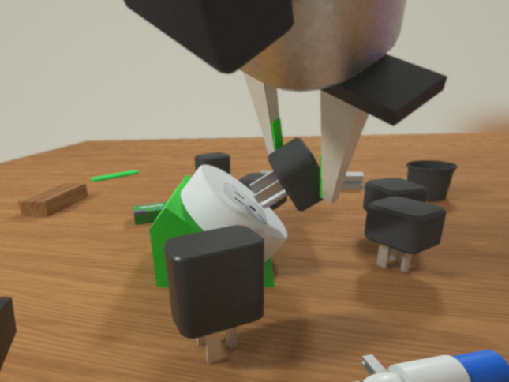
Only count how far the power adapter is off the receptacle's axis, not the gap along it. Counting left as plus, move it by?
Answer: 4.5 mm
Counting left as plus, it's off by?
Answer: -4.5 mm
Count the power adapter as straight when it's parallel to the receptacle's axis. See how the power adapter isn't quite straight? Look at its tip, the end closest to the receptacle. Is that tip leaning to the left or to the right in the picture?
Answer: Left
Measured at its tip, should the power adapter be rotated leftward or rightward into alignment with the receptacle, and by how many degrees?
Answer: Rightward, 18°
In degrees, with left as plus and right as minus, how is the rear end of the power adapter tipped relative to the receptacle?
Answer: -18°
